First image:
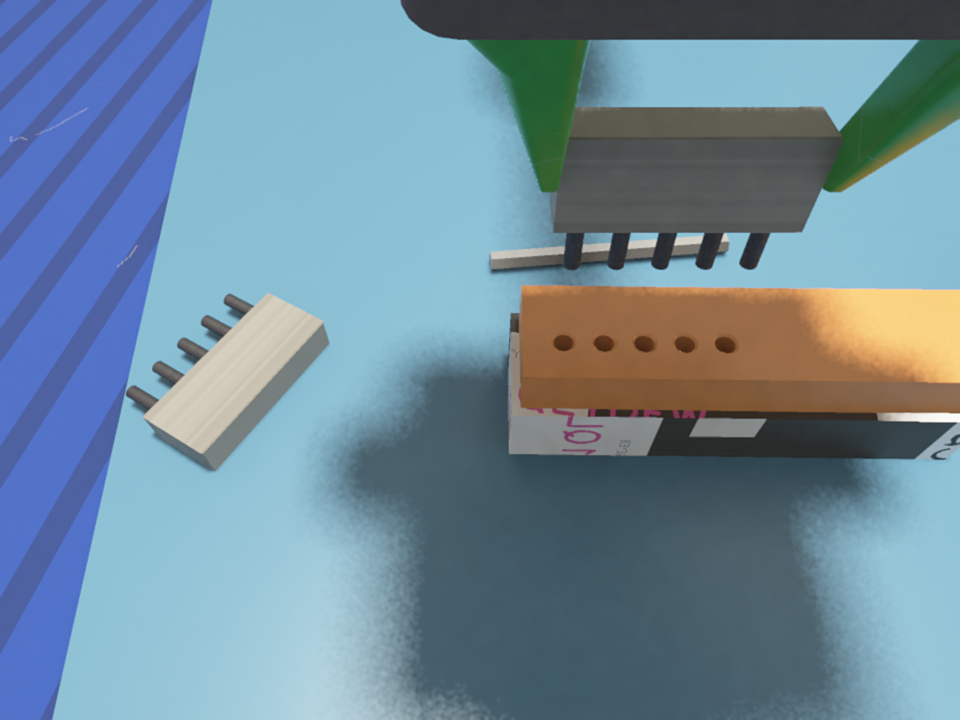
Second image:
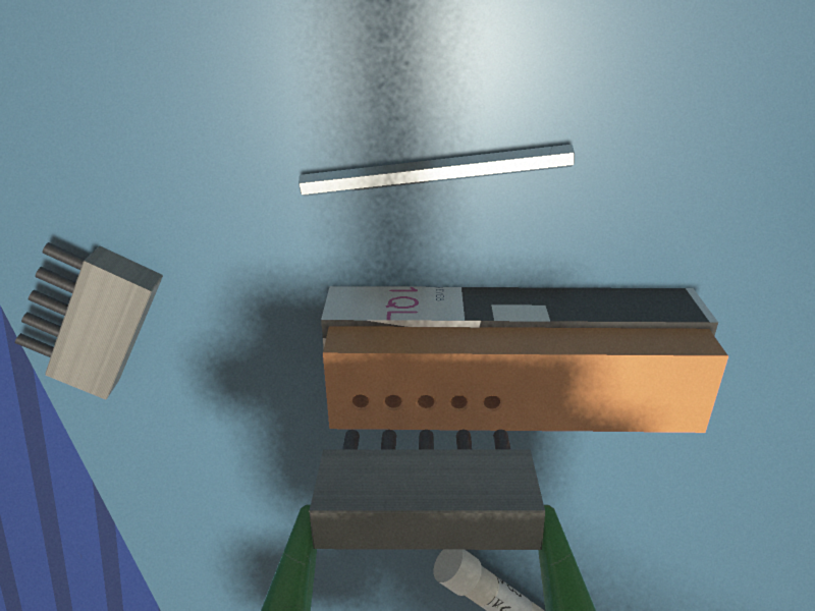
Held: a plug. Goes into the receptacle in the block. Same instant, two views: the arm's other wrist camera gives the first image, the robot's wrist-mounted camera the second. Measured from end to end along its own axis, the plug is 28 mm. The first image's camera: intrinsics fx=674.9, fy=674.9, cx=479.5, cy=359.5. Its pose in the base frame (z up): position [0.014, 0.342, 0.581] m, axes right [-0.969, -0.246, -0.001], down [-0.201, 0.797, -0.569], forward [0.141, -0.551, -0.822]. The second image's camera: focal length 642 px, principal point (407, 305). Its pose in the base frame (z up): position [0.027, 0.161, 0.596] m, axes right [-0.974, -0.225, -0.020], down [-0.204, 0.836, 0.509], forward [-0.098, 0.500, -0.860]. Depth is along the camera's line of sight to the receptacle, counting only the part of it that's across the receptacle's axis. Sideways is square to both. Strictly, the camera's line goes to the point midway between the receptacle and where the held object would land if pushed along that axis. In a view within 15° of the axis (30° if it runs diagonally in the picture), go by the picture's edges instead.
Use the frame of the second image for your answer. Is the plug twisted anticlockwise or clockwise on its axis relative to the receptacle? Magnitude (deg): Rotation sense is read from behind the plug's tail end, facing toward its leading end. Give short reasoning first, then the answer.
Across its leading end, its midline runs from (345, 435) to (507, 435)
Matched to the receptacle, that would run from (345, 434) to (507, 436)
So it's rolled about 1° anticlockwise
Answer: 1 degree anticlockwise
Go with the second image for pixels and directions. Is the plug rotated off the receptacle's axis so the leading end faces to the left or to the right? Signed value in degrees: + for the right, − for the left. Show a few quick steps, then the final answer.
Leading end at (426, 435)
20 mm back along its center line: (426, 499)
If it were straight, that would be at (426, 507)
The difference has a component of 0.1 px to the left
At about 5.3 px/mm, that's 0.1 / 5.3 = 0.0 mm
Its tail end leans asin(0.0 / 20) = 0° that way
Answer: 0
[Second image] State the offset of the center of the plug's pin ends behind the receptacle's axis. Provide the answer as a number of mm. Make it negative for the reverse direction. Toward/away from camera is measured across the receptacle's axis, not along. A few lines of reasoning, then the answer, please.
The second image: leading end at (426, 435), receptacle at (426, 403)
The first image: leading end at (659, 264), receptacle at (644, 342)
Let g be the gap along the axis, d the offset away from the second image's camera, and s the offset to the right in the second image
s ≈ 0.0 mm
In the second image it looks 6.9 mm out along the axis: 0.63 g + 0.77 d = 6.9
In the first image it looks 14.2 mm out along the axis: 0.62 g - 0.73 d + 0.3 s = 14.2
Solving: g = 17.0 mm, d = -5.0 mm
Answer: -5.0
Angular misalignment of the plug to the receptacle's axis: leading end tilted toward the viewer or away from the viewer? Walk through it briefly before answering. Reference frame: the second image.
If it were straight, the plug would be seen about 42° from end-on
It's seen about 36° from end-on
Its tail end leans 42 - 36 = 6° toward the viewer, so its leading end points away from the viewer
Answer: away
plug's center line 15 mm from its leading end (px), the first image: (677, 195)
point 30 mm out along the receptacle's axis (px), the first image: (682, 232)
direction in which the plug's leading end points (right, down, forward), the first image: [0.00, 0.65, 0.76]
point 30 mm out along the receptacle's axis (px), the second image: (426, 497)
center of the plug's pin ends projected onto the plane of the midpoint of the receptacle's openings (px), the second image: (425, 386)
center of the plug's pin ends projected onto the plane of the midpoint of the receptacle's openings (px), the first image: (641, 322)
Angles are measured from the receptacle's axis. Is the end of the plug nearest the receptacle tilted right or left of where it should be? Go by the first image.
right
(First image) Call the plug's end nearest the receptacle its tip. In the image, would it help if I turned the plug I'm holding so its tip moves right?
No
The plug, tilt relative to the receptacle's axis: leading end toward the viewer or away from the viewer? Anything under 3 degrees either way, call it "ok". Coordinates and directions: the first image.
toward
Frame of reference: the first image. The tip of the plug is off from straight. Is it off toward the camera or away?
toward
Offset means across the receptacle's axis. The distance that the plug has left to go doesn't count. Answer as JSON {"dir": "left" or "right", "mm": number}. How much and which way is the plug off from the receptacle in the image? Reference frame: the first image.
{"dir": "left", "mm": 1.9}
